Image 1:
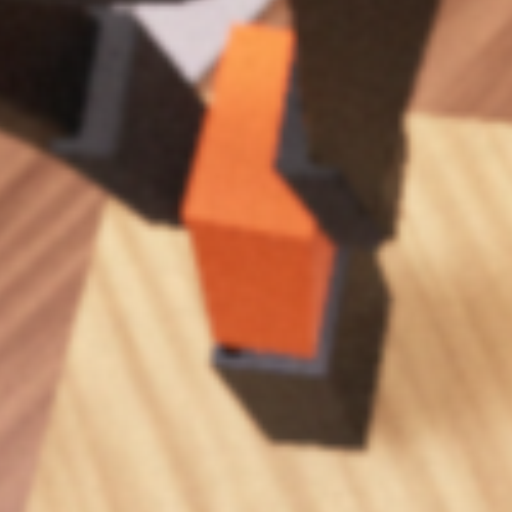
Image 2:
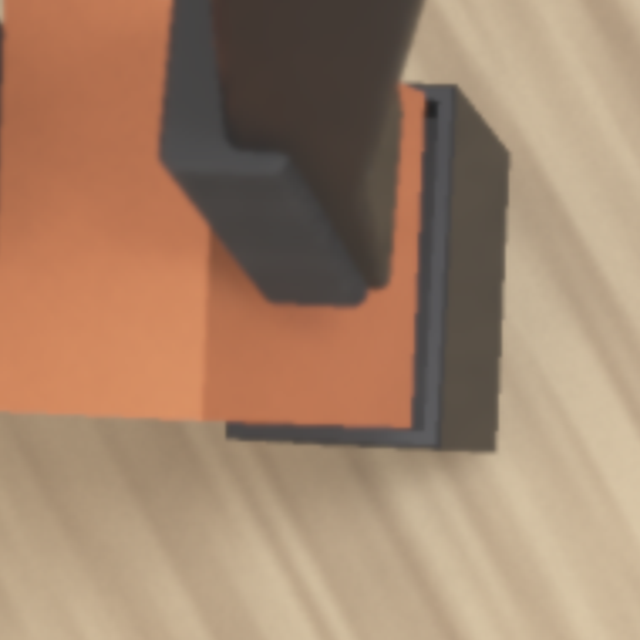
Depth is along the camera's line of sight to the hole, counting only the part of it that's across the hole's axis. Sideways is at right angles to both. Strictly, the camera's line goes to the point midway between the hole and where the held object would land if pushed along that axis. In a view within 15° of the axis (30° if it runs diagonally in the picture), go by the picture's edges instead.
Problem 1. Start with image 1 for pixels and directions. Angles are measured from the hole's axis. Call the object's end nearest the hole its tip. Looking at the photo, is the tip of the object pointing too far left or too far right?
It's pointing too far left.

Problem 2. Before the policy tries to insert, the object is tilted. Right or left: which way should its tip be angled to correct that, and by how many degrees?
Right, 9 degrees

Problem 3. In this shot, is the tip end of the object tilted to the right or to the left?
It's tilted to the left.

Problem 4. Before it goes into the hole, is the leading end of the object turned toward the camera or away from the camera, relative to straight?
away

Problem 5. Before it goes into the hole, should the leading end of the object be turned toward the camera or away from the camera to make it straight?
toward
